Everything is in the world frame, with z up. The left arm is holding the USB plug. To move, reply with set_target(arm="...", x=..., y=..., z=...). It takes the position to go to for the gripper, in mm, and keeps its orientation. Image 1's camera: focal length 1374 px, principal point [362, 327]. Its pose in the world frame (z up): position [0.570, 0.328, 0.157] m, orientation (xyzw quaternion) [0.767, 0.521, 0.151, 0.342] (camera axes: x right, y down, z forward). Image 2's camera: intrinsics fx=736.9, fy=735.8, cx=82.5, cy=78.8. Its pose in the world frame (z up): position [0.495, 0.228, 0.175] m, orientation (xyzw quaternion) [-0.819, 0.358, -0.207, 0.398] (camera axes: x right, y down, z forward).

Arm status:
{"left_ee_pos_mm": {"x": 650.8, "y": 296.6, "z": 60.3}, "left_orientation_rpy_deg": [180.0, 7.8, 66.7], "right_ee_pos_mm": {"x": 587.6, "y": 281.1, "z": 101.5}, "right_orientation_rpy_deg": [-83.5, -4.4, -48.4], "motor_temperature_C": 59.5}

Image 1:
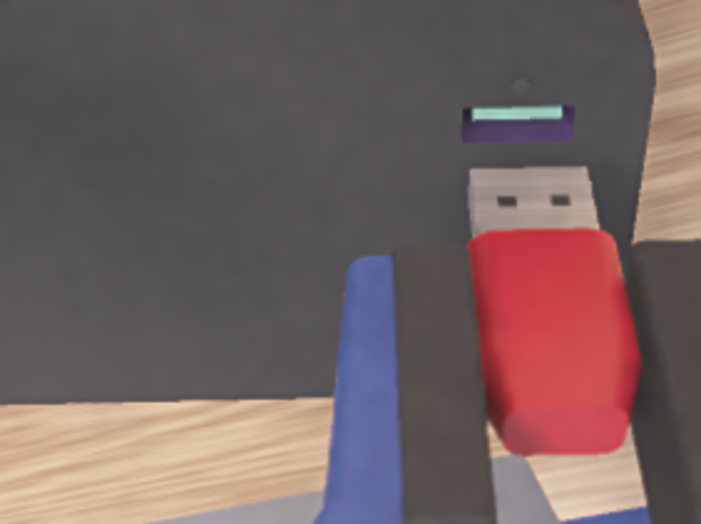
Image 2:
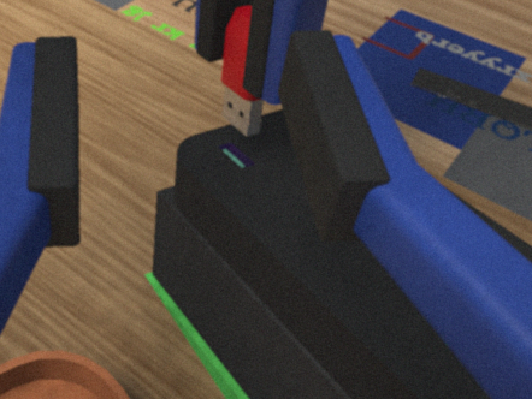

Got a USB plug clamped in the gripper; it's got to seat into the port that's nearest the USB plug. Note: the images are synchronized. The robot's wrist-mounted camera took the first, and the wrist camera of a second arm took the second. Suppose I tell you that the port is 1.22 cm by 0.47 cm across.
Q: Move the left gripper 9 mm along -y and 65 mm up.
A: set_target(arm="left", x=650.8, y=287.6, z=125.3)

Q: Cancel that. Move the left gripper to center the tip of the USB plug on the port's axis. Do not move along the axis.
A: set_target(arm="left", x=650.8, y=296.6, z=60.3)
